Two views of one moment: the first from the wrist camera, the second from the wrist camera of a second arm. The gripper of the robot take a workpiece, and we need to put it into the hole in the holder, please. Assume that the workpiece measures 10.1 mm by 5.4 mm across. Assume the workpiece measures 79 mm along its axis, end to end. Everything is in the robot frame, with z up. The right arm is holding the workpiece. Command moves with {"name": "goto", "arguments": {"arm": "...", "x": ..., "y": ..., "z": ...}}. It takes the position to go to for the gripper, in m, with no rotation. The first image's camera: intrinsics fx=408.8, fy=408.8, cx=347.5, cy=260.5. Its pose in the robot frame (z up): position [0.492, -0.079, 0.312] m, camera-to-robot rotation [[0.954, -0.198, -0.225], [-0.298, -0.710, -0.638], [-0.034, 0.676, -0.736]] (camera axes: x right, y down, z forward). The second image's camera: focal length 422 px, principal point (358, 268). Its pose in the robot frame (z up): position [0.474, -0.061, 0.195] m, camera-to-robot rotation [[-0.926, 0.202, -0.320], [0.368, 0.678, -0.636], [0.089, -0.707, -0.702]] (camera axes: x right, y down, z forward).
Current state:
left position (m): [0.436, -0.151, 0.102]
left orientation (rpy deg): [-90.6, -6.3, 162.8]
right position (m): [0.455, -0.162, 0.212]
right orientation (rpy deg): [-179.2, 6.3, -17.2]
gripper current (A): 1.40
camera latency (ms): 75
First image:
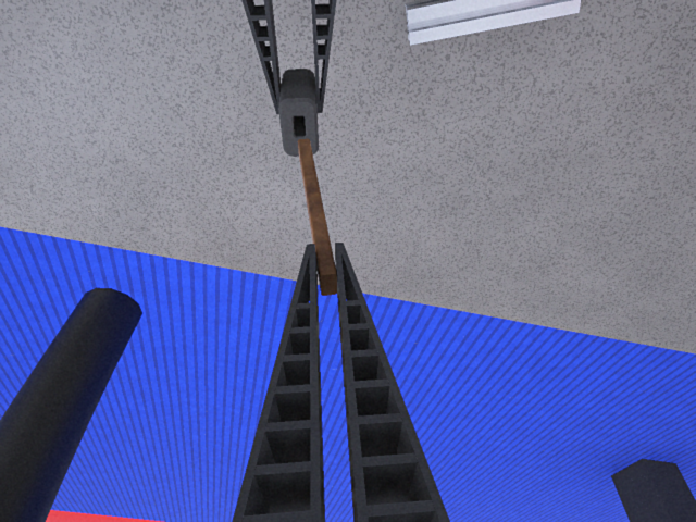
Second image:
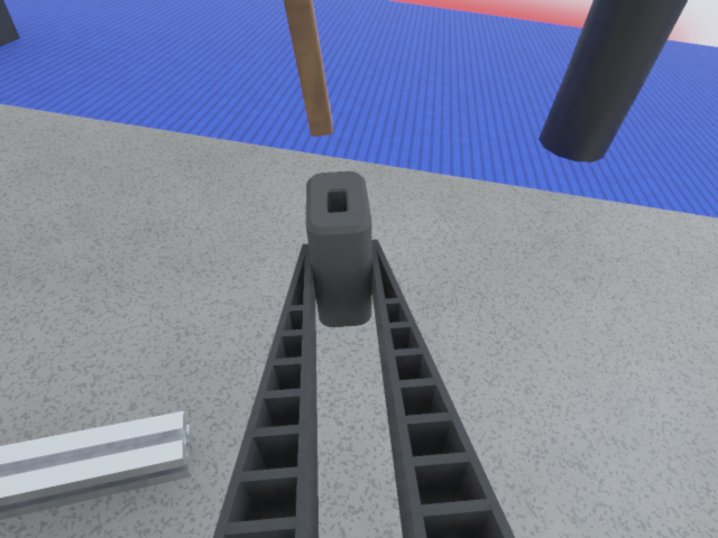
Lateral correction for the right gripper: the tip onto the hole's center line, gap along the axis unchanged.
{"name": "goto", "arguments": {"arm": "right", "x": 0.453, "y": -0.161, "z": 0.212}}
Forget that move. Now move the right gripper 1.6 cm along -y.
{"name": "goto", "arguments": {"arm": "right", "x": 0.455, "y": -0.178, "z": 0.212}}
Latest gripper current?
1.40 A
